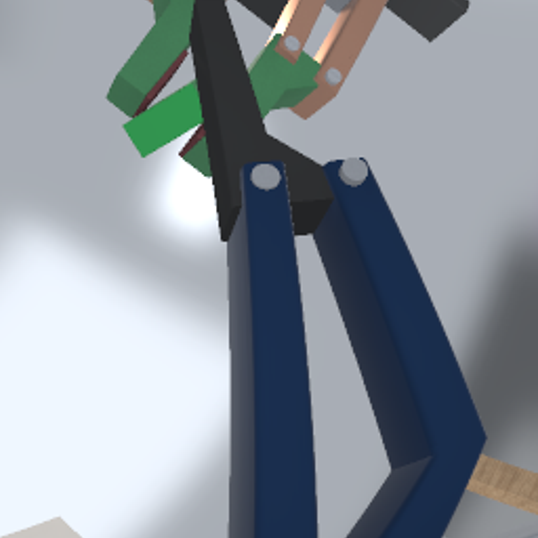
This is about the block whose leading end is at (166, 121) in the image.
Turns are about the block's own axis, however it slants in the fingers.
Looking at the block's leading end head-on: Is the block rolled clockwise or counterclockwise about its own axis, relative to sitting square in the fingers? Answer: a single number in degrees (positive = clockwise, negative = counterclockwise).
20
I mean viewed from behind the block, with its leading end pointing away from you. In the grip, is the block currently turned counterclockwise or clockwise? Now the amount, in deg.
counterclockwise, 20°
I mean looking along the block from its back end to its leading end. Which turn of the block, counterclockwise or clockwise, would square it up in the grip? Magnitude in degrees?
clockwise, 20°
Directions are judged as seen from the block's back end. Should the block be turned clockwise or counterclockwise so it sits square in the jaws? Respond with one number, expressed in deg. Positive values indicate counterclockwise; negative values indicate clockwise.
-20
